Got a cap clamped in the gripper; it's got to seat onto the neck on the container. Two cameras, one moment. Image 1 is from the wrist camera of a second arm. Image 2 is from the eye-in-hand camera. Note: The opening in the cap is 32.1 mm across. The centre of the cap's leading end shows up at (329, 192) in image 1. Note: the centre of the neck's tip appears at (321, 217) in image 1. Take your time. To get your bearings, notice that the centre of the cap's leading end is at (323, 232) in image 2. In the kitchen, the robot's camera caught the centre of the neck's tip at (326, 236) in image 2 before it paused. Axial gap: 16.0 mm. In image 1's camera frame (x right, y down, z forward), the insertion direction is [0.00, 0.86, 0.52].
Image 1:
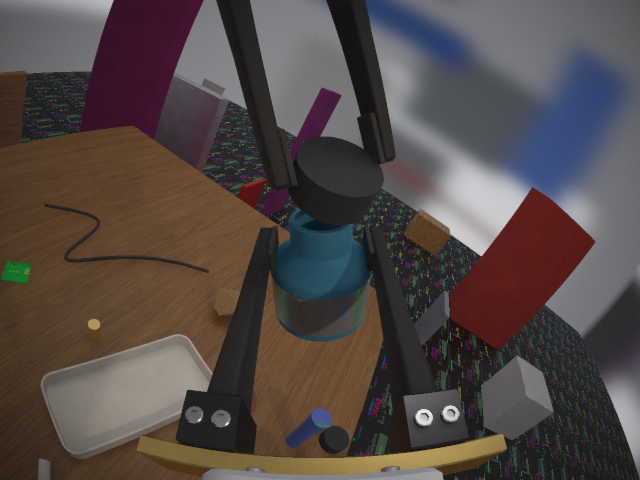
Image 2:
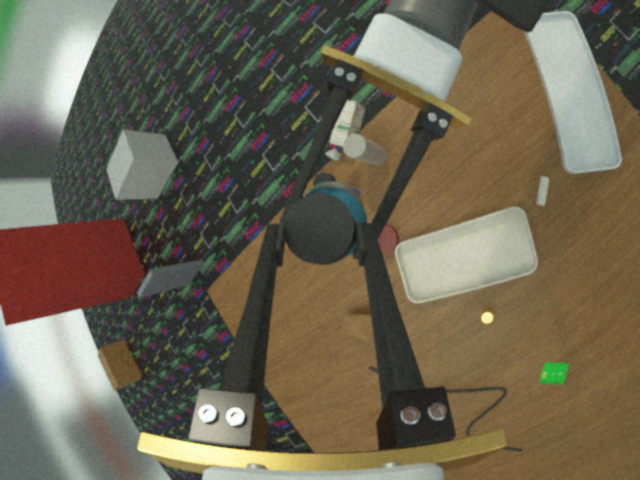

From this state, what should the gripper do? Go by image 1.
Tilt the cap's back end 16° to the left and 20° further from the camera, pivoting on its leading end. Move the cap 4 mm to the left and 7 mm further from the camera. Then push it straight on.
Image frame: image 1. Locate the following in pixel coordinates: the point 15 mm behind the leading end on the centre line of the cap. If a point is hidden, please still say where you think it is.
(340, 166)
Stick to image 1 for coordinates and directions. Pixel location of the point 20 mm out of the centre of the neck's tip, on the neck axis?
(321, 178)
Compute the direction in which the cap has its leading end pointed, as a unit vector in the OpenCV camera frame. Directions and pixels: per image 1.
[-0.28, 0.60, 0.75]
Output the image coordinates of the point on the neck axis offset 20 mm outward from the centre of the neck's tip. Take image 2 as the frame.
(323, 247)
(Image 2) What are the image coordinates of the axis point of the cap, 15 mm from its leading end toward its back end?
(318, 228)
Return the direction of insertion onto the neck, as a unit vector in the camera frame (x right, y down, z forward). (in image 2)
[0.10, -0.29, 0.95]
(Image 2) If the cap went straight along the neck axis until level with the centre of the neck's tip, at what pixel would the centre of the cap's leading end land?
(326, 224)
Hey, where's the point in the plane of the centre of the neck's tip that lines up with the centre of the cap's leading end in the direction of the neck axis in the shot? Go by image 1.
(328, 224)
